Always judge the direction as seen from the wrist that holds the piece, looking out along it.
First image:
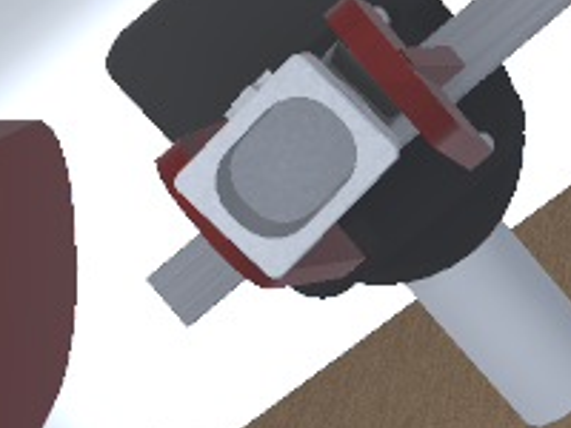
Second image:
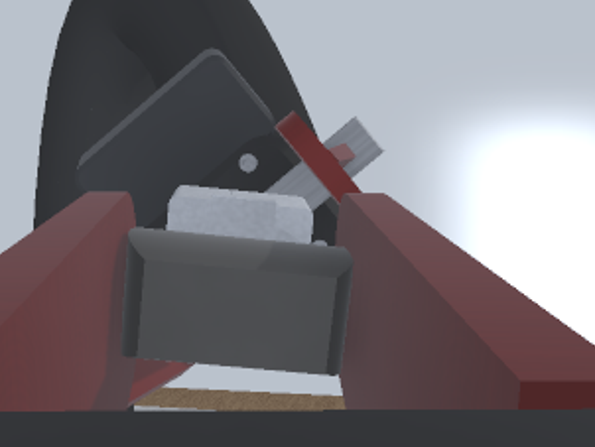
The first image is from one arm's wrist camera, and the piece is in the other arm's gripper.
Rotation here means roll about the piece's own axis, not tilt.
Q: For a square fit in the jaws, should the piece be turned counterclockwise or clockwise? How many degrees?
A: counterclockwise, 6°
